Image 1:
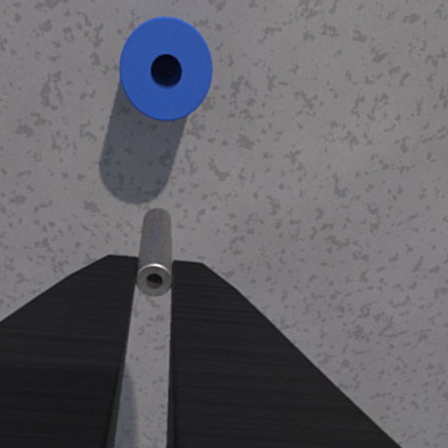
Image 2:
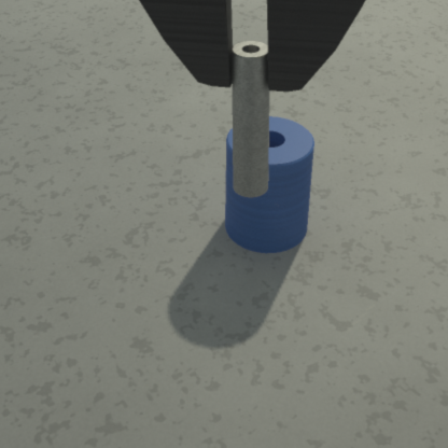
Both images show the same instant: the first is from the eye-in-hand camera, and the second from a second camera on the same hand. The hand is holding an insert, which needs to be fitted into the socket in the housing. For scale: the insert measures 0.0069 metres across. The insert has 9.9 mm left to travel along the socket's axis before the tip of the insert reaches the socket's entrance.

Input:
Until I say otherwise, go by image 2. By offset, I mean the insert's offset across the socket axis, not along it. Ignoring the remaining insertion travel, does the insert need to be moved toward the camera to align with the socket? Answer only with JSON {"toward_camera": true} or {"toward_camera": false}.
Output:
{"toward_camera": false}
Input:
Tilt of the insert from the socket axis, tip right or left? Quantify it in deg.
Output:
Right, 2 deg
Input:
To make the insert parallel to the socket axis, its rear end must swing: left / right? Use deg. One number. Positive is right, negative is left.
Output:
+2
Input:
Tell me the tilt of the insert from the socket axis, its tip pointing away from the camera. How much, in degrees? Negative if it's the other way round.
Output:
0
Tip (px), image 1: (157, 221)
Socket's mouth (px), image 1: (166, 71)
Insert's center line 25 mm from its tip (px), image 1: (154, 268)
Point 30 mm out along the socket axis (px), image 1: (170, 87)
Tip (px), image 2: (250, 186)
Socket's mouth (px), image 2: (270, 139)
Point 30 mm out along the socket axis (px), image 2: (276, 25)
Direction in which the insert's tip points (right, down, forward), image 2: [0.00, 0.89, 0.46]
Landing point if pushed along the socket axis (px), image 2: (249, 225)
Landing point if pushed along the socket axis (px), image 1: (157, 207)
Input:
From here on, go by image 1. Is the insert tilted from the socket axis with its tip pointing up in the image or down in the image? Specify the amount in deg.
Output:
0 deg
